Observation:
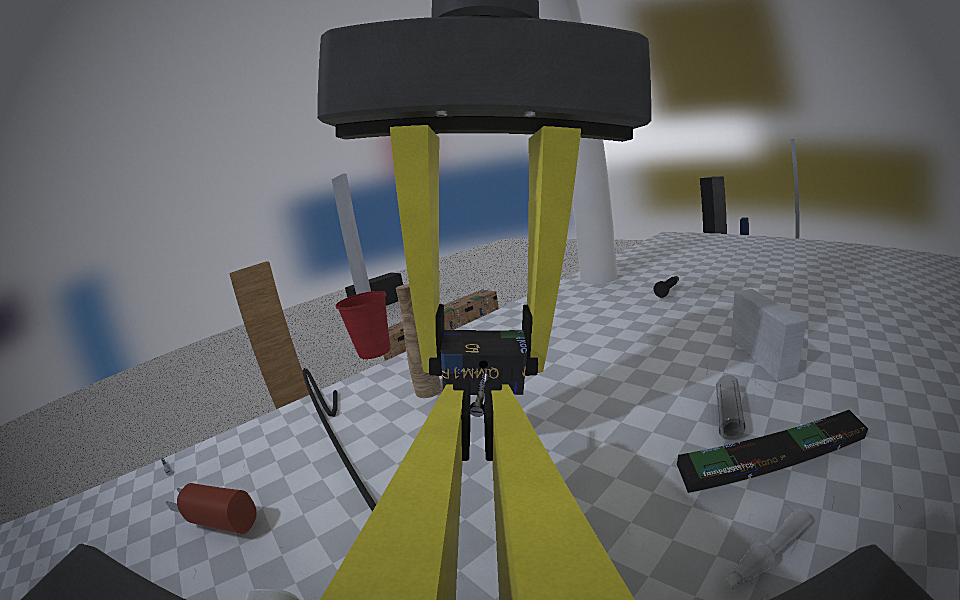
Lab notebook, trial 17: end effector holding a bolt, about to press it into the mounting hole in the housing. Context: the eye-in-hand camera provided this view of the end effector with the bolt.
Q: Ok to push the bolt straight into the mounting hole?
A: No. Tilt the bolt's rear end 8.9° right and 2.5° to the far side, pivoting on its tip. Move the bolt 0.8 mm left and 1.3 mm to the near side. Then push it straight in.
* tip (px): (485, 376)
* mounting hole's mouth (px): (483, 364)
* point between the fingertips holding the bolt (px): (477, 401)
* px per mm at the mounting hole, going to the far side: 1.8
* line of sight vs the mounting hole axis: 35.7°
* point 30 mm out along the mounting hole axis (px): (484, 410)
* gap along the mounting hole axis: 7.0 mm
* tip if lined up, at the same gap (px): (483, 373)
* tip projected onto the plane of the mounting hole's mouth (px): (485, 366)
